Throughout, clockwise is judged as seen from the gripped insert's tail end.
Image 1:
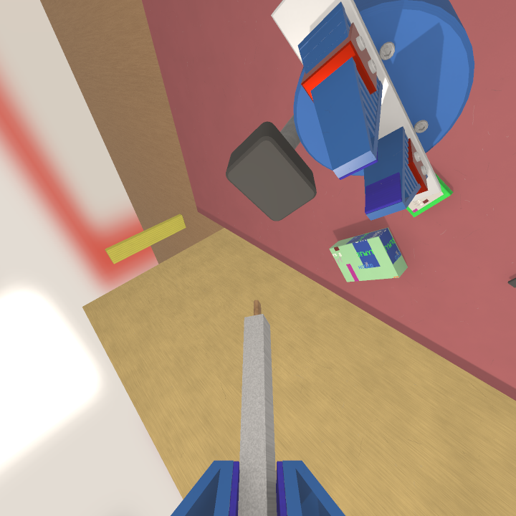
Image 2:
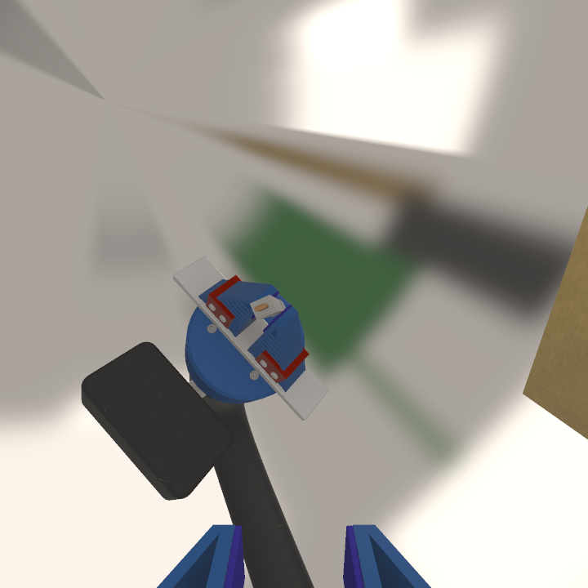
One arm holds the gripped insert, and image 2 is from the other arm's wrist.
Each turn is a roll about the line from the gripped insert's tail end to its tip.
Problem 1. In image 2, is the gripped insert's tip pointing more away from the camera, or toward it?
Toward
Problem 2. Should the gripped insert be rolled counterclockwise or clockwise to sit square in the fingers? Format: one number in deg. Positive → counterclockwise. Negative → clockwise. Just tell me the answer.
-19.2
